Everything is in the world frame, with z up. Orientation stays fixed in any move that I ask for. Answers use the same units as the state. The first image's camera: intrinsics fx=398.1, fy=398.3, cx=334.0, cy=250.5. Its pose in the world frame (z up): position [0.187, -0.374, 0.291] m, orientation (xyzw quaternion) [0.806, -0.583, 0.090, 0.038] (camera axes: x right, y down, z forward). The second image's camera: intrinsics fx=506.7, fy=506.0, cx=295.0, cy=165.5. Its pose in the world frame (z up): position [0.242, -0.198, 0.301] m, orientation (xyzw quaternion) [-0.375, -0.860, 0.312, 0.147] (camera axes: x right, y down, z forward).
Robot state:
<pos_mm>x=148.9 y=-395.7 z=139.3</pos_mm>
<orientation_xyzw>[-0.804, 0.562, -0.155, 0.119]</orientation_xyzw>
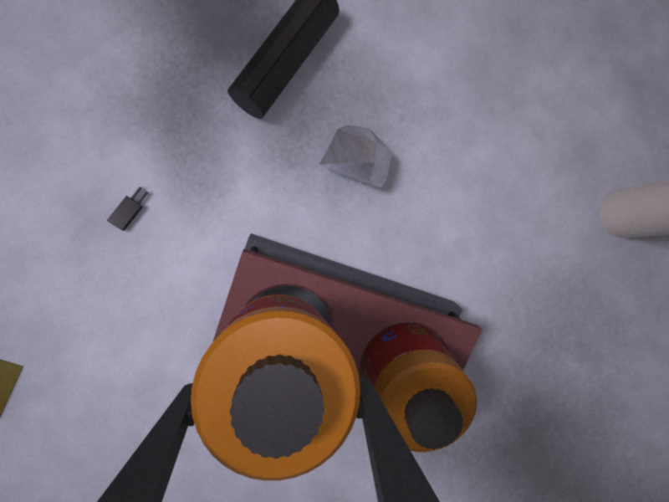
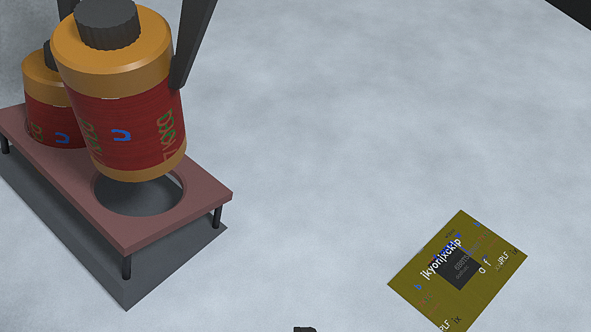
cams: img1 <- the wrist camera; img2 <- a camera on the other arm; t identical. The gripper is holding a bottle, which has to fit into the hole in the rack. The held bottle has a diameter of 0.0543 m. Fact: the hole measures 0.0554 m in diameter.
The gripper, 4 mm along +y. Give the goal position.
x=148.9 y=-391.7 z=139.3
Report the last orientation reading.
[-0.804, 0.562, -0.155, 0.119]
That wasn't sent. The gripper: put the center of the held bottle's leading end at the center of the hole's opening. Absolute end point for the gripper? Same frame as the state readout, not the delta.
x=153.9 y=-401.5 z=104.2
